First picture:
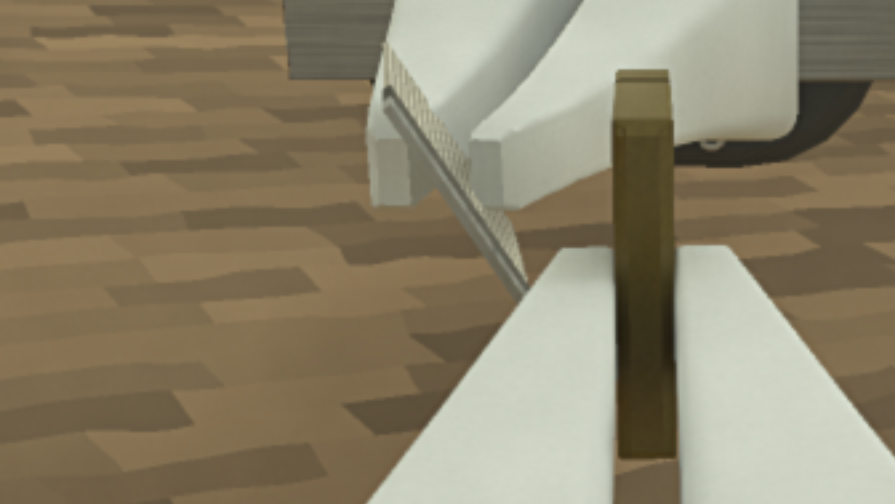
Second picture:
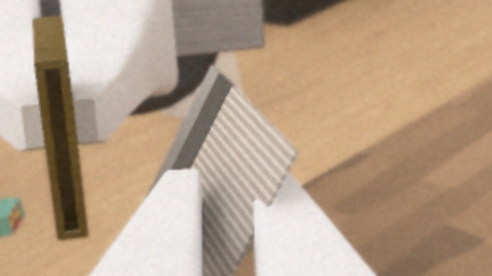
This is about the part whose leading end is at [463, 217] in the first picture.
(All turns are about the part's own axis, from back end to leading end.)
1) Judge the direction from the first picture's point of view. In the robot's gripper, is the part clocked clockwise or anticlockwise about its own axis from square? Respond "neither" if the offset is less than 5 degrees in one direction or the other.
Anticlockwise

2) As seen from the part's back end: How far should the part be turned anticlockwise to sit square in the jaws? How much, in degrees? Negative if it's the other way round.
30.0

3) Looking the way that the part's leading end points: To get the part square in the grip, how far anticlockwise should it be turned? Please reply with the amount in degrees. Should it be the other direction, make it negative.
30.0

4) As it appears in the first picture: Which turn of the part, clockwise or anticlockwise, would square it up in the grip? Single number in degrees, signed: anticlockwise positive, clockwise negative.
-30.0
